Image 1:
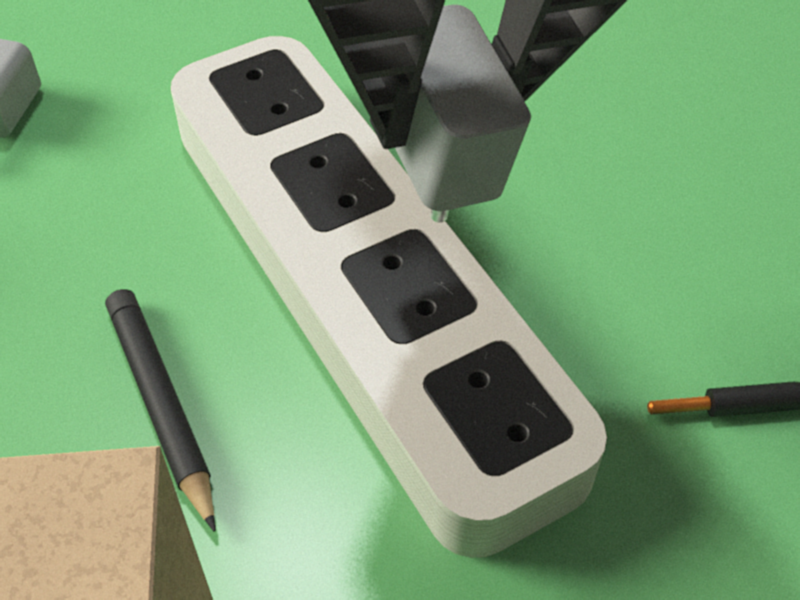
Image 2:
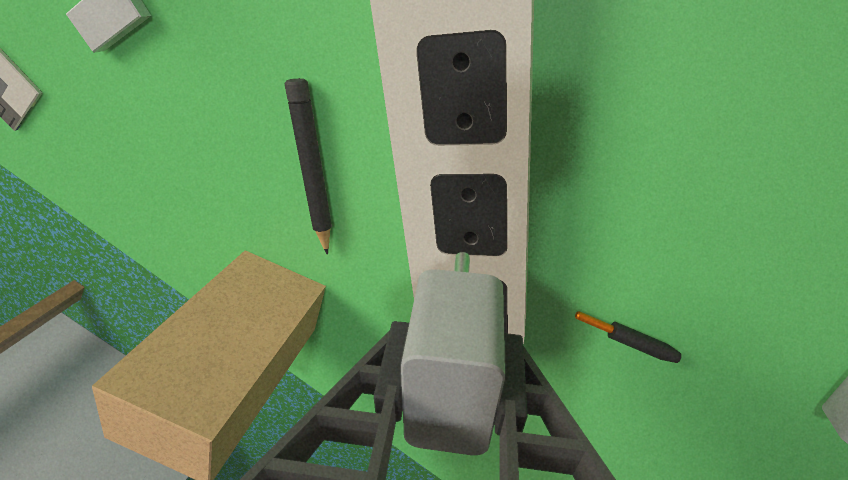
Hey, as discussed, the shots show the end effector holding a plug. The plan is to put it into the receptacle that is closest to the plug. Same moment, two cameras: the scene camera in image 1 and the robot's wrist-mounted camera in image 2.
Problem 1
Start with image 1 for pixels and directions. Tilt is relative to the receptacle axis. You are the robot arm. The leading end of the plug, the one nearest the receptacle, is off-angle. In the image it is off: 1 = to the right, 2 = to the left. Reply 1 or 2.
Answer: 2
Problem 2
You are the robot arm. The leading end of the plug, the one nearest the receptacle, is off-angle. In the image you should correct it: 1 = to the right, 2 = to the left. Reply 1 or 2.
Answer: 1
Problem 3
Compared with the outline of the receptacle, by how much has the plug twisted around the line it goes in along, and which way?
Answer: Clockwise, 8.1°.
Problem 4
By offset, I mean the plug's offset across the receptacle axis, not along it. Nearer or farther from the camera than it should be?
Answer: farther
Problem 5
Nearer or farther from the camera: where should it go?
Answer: nearer
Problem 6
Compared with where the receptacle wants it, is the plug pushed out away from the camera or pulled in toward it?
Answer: Pushed out
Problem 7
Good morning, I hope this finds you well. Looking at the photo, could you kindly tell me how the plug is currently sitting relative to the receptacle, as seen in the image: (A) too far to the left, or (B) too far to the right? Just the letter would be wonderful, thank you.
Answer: B
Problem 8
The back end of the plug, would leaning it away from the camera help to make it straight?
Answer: Yes
